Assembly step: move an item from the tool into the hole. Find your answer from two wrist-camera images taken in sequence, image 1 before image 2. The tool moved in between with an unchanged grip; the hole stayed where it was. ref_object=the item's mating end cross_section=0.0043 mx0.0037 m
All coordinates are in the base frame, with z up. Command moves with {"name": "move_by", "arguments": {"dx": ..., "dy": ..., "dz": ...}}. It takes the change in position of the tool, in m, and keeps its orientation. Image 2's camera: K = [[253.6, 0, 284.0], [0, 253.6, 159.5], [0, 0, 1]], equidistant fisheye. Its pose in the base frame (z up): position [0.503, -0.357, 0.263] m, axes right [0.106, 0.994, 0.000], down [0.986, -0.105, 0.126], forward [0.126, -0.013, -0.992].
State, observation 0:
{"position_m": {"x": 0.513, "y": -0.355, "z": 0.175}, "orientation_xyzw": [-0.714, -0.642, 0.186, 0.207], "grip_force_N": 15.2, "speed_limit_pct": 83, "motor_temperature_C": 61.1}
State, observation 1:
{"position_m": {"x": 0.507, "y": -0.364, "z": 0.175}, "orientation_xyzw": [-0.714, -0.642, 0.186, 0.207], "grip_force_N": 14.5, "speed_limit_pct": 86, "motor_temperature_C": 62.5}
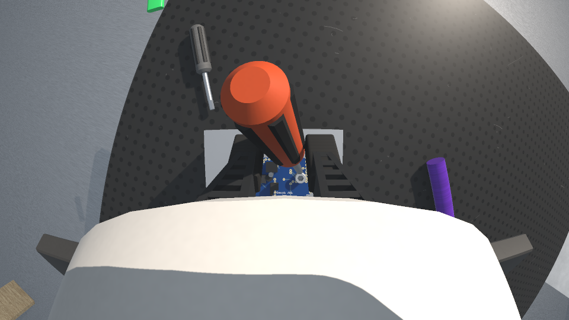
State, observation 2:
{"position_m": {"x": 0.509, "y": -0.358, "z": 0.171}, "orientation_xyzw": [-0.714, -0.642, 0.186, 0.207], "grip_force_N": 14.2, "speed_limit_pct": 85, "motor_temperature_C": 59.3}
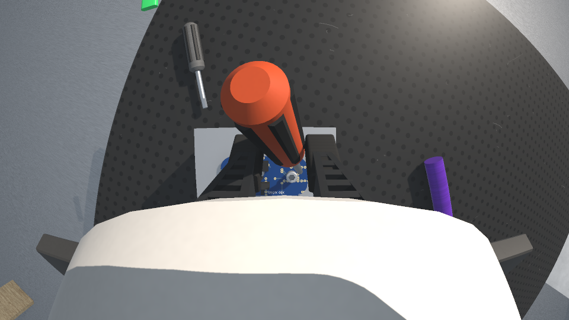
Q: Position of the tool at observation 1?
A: {"x": 0.507, "y": -0.364, "z": 0.175}
